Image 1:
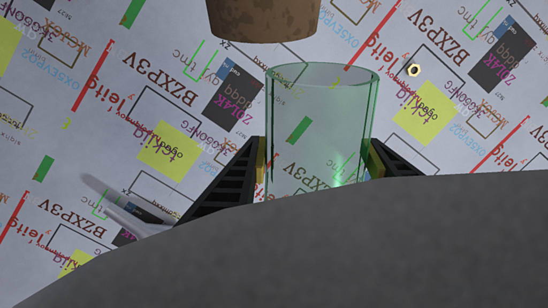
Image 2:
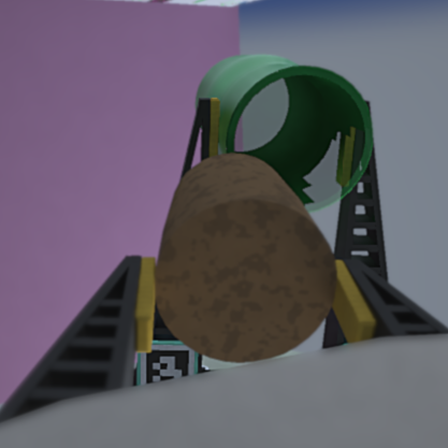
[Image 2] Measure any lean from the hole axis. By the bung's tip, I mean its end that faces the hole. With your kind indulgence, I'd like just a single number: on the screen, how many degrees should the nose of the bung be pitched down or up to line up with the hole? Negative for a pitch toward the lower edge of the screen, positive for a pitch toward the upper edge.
-7°
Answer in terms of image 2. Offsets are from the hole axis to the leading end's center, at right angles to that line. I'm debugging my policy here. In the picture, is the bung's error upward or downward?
Downward
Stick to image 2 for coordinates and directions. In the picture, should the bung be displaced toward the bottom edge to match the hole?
No
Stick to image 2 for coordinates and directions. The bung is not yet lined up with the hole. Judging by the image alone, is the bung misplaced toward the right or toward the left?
Toward the left
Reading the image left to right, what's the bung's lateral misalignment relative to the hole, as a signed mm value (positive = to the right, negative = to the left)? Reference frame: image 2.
-16.1 mm
